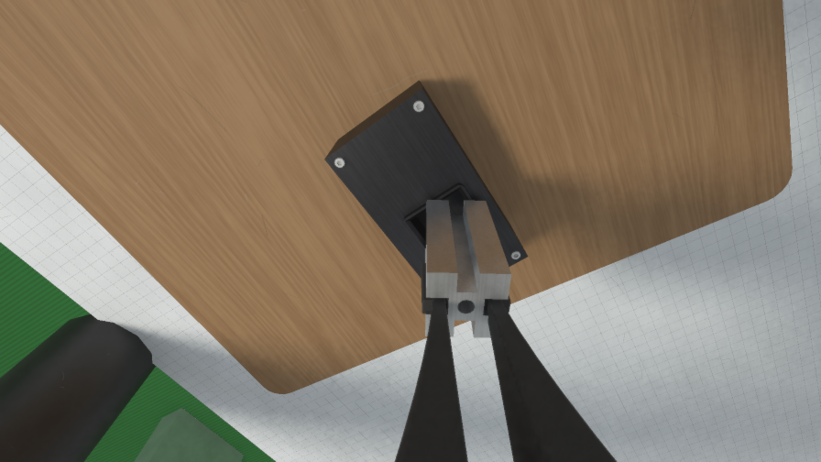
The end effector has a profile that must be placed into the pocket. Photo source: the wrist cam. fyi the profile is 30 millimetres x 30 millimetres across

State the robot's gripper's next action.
Tilt the profile's tail end 2.9° right, pivoting on its tip. Twist it 34.4° counterclockwise, as seen from its tail end. Move the profile 2.9 mm left and 1.2 mm to the far side. Then slide it straight in.
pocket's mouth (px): [449, 228]
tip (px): [454, 226]
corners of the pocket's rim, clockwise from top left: [409, 222], [459, 191], [488, 235], [440, 262]
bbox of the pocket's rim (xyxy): [409, 191, 488, 262]
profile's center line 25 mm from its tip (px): [458, 250]
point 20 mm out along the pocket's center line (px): [453, 247]
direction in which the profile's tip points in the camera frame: [0.04, -0.46, 0.89]
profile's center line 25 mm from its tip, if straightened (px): [460, 249]
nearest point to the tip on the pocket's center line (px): [449, 229]
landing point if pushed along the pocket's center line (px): [454, 225]
